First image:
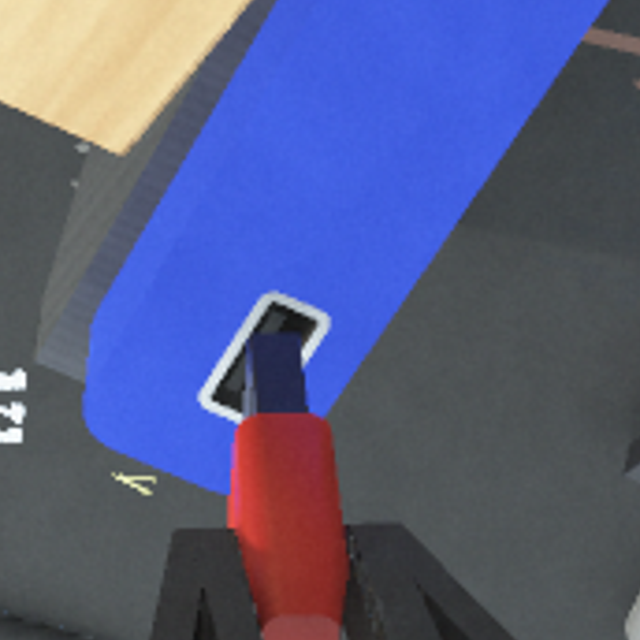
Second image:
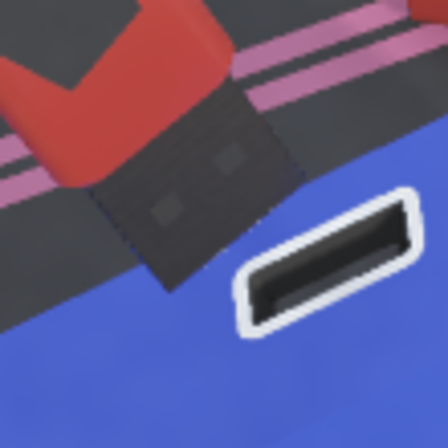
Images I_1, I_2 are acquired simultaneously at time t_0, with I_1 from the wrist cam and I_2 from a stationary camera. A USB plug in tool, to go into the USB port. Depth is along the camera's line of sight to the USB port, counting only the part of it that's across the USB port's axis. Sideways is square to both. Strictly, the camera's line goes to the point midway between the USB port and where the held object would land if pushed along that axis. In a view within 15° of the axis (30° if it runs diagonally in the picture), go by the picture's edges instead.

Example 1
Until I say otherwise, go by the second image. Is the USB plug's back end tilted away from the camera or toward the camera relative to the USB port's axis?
away
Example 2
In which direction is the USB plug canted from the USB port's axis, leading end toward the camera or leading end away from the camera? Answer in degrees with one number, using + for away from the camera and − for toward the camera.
-4
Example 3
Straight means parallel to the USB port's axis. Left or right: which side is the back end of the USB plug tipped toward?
Right
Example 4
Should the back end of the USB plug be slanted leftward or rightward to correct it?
It should be slanted leftward.
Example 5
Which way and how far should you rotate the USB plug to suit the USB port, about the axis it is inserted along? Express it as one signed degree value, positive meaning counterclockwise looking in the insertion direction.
-25°
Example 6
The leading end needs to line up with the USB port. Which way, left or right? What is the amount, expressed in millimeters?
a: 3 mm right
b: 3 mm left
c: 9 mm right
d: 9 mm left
a
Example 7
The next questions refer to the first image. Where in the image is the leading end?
x=269, y=383
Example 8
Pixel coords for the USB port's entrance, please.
x=263, y=360
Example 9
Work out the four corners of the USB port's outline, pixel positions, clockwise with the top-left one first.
x=271, y=299, x=321, y=321, x=256, y=419, x=207, y=399
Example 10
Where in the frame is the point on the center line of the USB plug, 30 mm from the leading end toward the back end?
x=293, y=621
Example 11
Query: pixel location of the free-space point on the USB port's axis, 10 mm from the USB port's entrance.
x=262, y=424
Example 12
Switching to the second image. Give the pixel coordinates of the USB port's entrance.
x=328, y=263
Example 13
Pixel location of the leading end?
x=227, y=224
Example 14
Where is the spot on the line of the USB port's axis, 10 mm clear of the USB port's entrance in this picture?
x=253, y=180
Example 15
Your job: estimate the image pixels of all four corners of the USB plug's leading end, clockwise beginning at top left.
x=144, y=267, x=284, y=154, x=311, y=182, x=170, y=297
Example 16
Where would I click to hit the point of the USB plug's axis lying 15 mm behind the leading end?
x=115, y=77
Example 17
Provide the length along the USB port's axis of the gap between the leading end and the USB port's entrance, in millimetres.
8 mm
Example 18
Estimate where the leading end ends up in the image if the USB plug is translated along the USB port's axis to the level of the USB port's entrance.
x=290, y=292
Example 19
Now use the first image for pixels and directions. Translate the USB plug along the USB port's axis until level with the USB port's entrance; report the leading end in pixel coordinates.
x=270, y=331
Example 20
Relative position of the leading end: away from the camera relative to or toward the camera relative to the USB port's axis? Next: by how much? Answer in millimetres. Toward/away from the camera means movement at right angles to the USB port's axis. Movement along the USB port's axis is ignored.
toward, 3 mm
